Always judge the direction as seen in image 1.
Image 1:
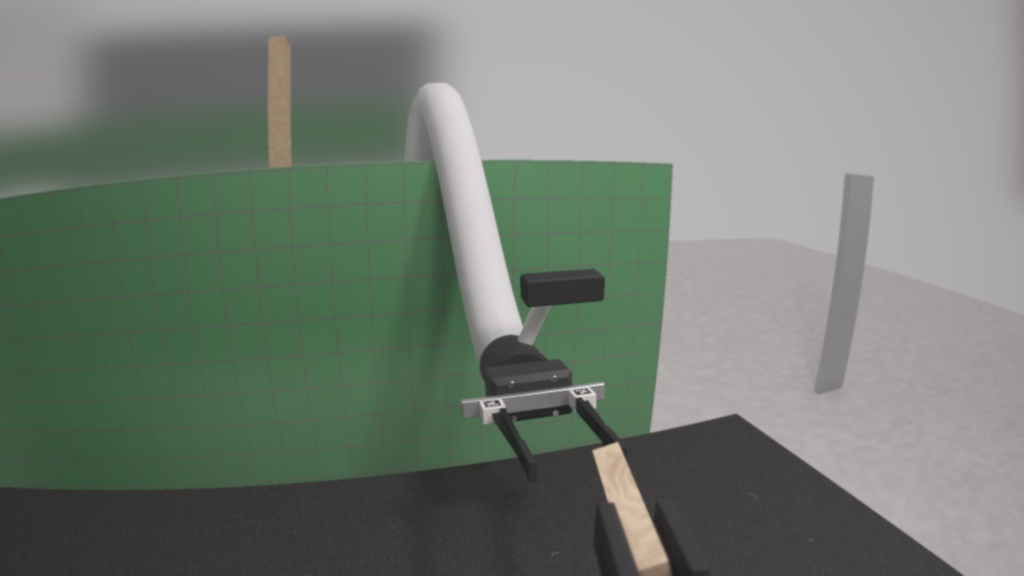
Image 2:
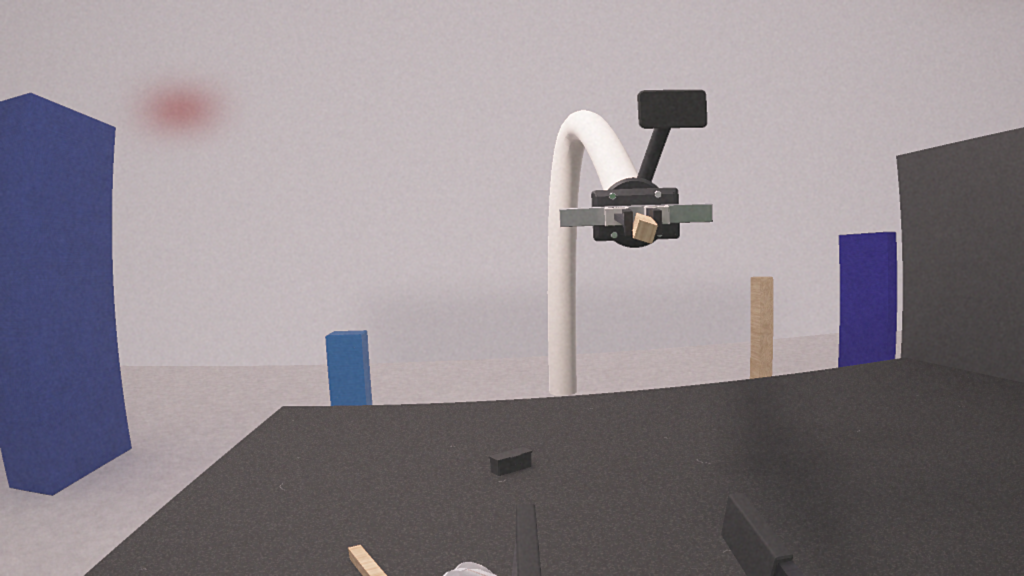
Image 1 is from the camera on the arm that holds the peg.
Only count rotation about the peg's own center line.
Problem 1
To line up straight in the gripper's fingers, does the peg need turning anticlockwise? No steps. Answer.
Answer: no
